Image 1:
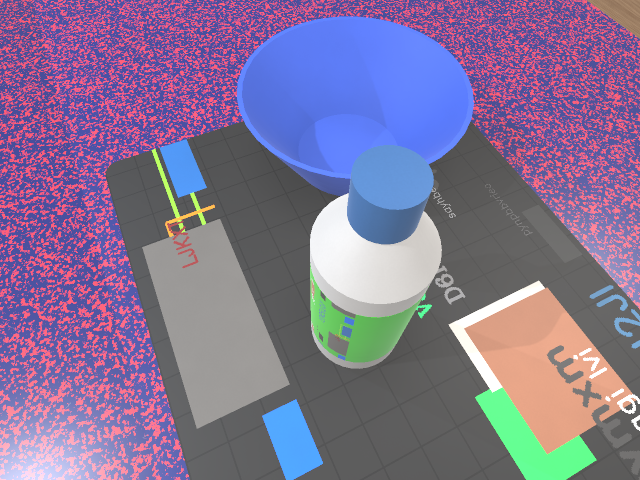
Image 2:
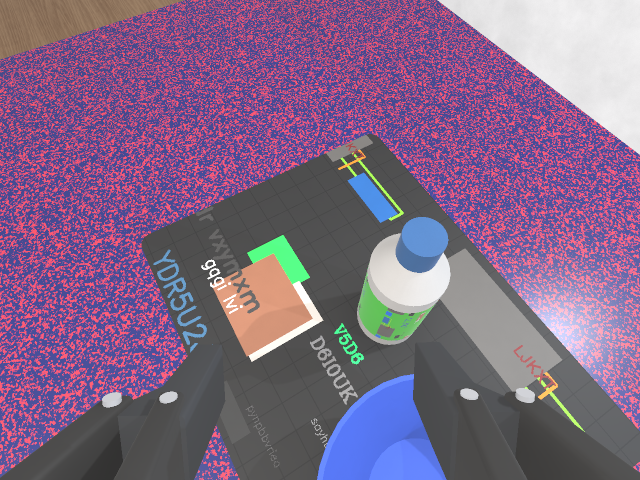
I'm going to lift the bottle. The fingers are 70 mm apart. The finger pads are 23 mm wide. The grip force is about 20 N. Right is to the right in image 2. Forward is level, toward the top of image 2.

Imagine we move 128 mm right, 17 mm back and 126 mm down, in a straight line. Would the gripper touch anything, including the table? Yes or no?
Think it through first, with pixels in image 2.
Path of the gripper's tip: [318, 372] to [522, 437]
Height above the table: 207 mm to 81 mm
Nothing is in the way.
Answer: No
